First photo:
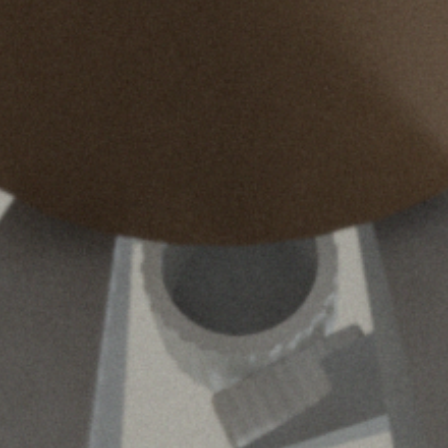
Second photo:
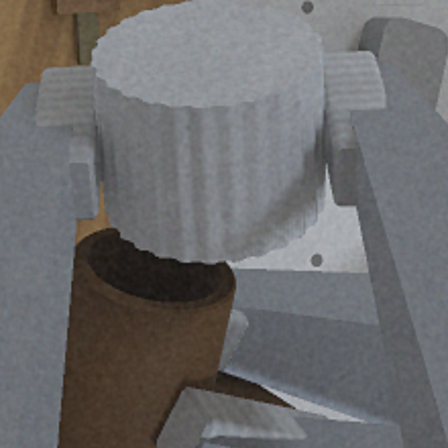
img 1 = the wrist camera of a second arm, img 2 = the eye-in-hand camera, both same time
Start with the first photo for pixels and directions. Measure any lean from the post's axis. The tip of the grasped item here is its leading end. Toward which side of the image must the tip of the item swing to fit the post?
Right
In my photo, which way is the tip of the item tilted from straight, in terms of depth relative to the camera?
Toward the camera
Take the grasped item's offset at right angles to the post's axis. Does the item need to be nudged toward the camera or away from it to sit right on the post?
Away from it
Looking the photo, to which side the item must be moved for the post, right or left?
Right
